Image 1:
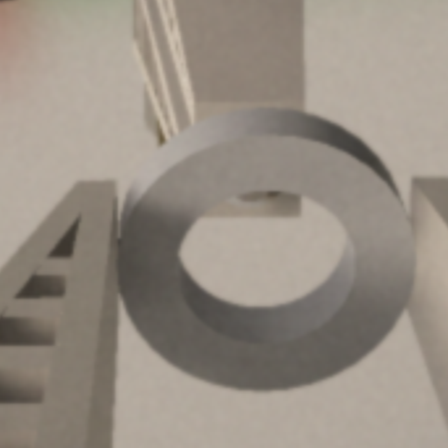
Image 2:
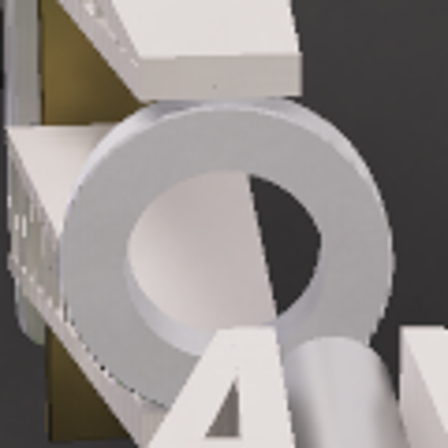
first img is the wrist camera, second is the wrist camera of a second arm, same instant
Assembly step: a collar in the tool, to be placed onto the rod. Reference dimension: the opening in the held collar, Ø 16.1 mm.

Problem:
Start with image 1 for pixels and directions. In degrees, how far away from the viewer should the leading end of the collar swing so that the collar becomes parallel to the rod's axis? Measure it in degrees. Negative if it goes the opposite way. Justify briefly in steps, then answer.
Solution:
Leading end at [261, 235]
10 mm back along its center line: [269, 295]
If it were straight, that would be at [270, 295]
The difference has a component of 0.3 px toward the viewer
At about 9.72 px/mm, that's 0.3 / 9.72 = 0.0 mm
Its back end leans asin(0.0 / 10) = 0° that way
Answer: 0

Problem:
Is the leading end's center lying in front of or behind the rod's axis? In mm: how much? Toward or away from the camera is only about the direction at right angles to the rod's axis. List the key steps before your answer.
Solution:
Image 1: leading end at [261, 235], rod at [250, 184]
Image 2: leading end at [225, 266], rod at [329, 382]
Let g be the gap along the axis, d the offset away from image 1's camera, and s the offset to the right in image 1
s ≈ 0.4 mm
In image 1 it looks 4.8 mm out along the axis: 0.49 g + 0.87 d = 4.8
In image 2 it looks 10.5 mm out along the axis: 0.4 g - 0.31 d - 0.86 s = 10.5
Solving: g = 21.8 mm, d = -6.8 mm
Answer: 6.8 mm in front

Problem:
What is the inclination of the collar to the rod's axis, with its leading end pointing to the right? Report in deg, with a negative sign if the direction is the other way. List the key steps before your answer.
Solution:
Leading end at [261, 235]
10 mm back along its center line: [269, 295]
If it were straight, that would be at [270, 295]
The difference has a component of 0.6 px to the left
At about 11.54 px/mm, that's 0.6 / 11.54 = 0.1 mm
Its back end leans asin(0.1 / 10) = 1° that way, so its leading end points to the right
Answer: 1
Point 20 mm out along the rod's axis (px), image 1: [264, 284]
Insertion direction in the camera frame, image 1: [0.00, -0.38, 0.93]
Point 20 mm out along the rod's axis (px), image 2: [310, 281]
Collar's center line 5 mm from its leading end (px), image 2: [224, 246]
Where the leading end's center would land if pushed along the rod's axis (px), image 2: [231, 374]
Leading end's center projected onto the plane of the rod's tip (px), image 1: [245, 131]
